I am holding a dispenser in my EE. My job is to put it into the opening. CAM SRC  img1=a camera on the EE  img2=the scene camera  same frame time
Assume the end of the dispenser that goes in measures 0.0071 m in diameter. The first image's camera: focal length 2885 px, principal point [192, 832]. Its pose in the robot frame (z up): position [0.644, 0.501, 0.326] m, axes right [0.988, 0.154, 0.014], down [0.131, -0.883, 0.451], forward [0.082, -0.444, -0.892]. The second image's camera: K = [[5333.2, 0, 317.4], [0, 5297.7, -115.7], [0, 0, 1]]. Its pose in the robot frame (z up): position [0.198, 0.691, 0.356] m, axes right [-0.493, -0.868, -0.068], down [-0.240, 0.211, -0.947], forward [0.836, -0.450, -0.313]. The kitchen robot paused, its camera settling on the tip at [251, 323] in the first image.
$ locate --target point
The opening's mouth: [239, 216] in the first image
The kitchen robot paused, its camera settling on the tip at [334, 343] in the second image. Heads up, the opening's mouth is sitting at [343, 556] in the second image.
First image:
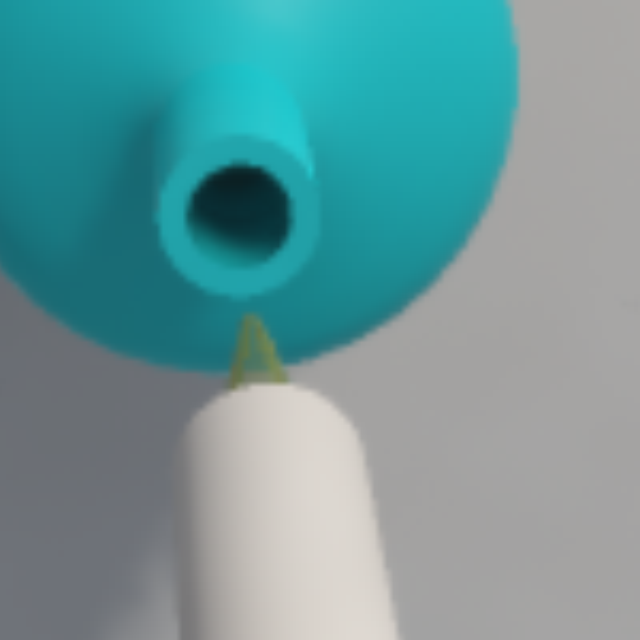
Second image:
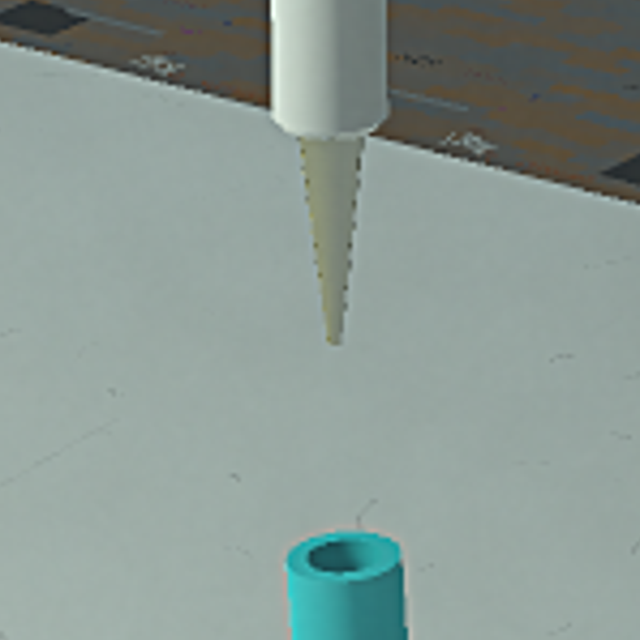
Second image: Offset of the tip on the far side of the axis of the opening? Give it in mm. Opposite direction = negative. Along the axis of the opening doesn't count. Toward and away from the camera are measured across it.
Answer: 0.6
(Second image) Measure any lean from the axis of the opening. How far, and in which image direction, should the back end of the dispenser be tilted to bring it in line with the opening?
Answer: 3° to the left
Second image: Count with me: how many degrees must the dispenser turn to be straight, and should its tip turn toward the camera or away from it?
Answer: 3 degrees, away from the camera.
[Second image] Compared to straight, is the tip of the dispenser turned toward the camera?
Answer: Yes
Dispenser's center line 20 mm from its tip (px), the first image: [264, 439]
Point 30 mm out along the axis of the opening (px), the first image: [252, 332]
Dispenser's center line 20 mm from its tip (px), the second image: [331, 165]
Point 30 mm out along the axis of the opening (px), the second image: [324, 301]
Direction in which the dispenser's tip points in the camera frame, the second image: [0.02, 0.97, 0.26]
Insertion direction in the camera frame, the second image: [0.07, 0.95, 0.31]
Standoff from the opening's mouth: 24.8 mm
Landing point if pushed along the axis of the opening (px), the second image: [350, 553]
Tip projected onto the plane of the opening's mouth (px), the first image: [240, 228]
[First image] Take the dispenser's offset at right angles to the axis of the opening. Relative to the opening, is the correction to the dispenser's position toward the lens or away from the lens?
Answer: Toward the lens
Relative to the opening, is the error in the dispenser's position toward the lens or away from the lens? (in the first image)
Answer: Away from the lens
